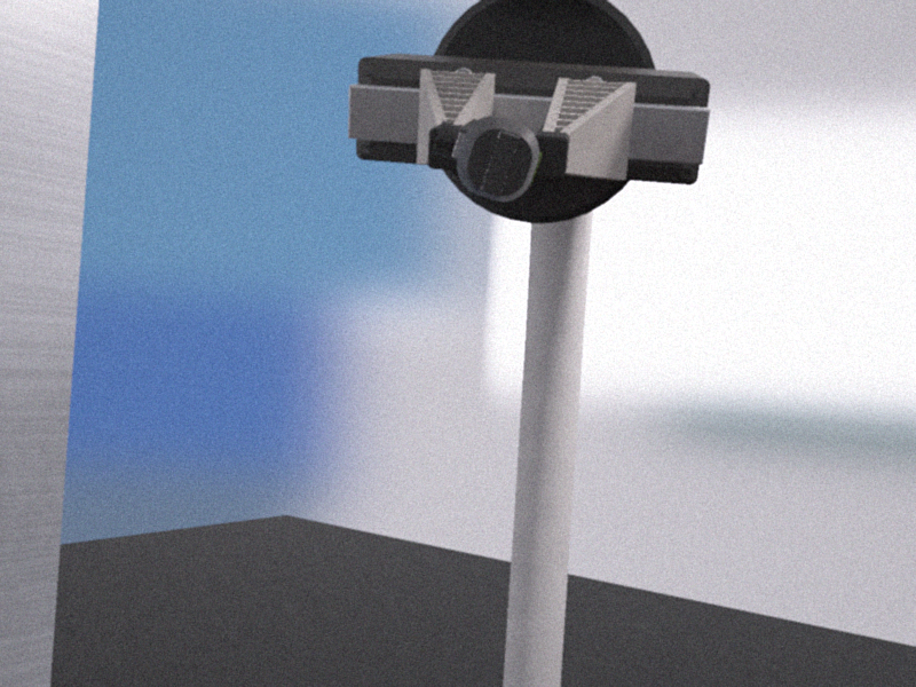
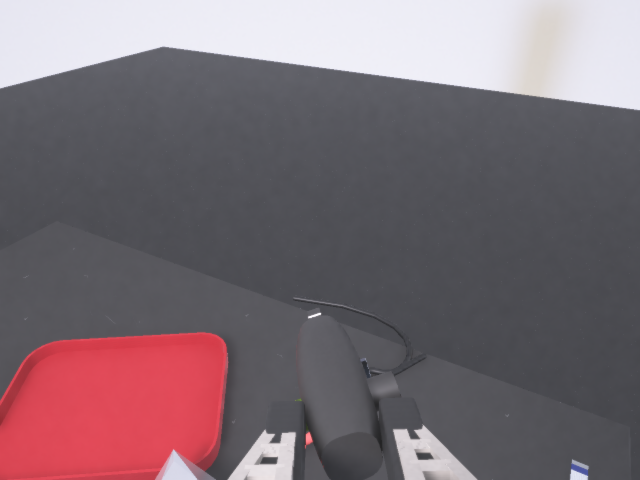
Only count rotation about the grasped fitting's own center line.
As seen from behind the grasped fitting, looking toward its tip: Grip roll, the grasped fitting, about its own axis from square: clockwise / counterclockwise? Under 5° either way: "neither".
counterclockwise
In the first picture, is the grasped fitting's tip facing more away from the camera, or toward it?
toward
